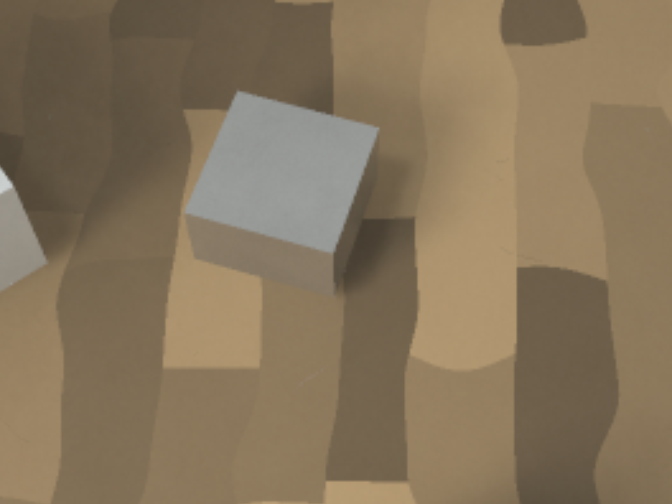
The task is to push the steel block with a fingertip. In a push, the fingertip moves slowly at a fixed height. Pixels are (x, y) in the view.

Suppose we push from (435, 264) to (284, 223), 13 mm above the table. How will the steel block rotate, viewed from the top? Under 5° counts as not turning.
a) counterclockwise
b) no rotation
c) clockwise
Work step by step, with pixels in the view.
In the view, it goes mostly left.
The center of mass is at (285, 194).
The push's line passes below the center of mass.
Pushing left, below the center of mass, turns it clockwise.
Answer: c
